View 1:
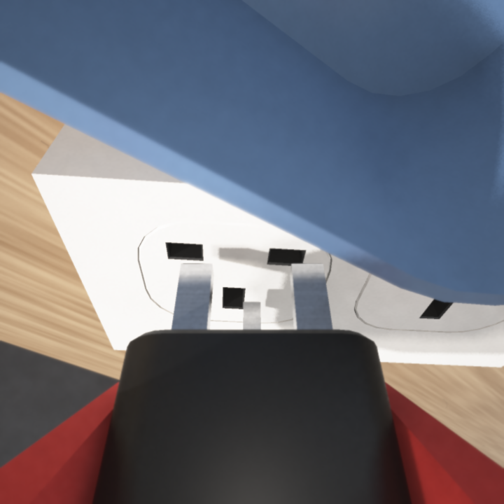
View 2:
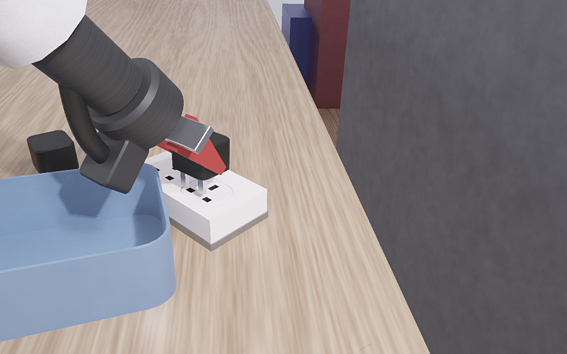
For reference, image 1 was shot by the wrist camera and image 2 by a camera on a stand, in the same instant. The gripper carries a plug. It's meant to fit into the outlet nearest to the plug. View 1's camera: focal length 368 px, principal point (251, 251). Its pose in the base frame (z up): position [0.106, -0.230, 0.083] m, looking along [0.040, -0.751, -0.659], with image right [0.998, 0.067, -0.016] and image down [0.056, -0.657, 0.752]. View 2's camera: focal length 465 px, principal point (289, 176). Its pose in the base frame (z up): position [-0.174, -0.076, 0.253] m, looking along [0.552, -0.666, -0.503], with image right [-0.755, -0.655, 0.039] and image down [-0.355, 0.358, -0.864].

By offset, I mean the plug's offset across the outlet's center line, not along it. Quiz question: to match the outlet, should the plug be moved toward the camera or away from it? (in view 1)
Away from it

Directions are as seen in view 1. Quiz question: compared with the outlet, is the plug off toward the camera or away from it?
Toward it

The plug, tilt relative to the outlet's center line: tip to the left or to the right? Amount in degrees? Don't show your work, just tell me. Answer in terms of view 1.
Left, 1 deg

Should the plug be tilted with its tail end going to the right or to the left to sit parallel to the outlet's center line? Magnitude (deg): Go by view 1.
Left, 1 deg

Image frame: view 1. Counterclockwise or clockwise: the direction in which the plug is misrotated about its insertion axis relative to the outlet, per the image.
counterclockwise

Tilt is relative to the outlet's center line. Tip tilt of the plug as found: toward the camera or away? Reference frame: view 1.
As found, the tip is tilted 3° toward the camera.

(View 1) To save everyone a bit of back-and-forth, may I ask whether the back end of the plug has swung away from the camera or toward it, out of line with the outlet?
Away
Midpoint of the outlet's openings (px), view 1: (234, 280)
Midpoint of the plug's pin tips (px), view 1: (251, 292)
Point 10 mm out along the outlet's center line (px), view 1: (232, 317)
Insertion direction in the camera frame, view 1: [0.02, -0.75, 0.66]
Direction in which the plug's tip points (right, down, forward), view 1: [0.00, -0.79, 0.62]
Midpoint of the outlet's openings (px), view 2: (206, 190)
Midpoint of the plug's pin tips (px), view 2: (201, 185)
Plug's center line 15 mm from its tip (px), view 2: (201, 170)
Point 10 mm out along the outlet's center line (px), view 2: (206, 181)
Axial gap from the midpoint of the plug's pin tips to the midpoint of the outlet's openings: 4.6 mm
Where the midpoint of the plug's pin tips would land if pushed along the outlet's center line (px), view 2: (201, 190)
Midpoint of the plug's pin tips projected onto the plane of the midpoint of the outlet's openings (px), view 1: (252, 275)

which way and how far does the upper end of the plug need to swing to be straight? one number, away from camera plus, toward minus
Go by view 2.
-3°

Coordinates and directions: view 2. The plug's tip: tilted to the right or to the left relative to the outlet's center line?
Left
